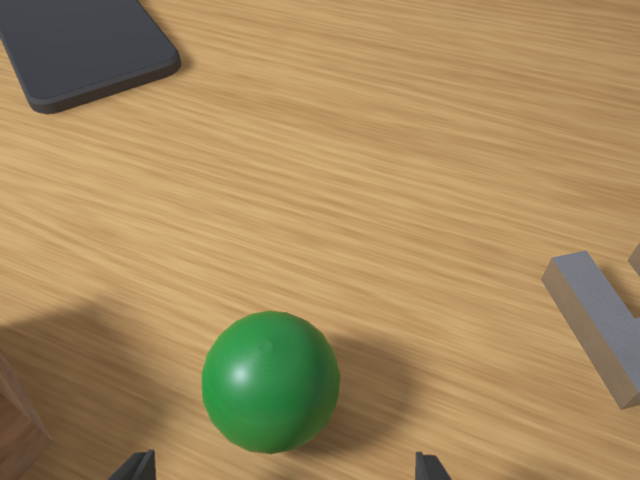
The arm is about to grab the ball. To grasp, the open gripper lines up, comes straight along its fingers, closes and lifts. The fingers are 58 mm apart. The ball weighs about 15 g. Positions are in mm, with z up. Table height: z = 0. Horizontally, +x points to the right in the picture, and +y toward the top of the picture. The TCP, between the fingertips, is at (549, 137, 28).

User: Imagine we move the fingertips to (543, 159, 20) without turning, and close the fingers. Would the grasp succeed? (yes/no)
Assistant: yes

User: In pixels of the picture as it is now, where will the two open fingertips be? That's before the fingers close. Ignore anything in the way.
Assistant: (157, 389) and (379, 390)

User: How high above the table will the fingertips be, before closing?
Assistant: 20 mm

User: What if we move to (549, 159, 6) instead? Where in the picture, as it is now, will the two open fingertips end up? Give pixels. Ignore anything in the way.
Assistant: (189, 407) and (396, 409)

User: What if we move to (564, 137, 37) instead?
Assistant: (217, 450) and (493, 453)

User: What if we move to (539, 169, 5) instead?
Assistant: (162, 378) and (359, 379)
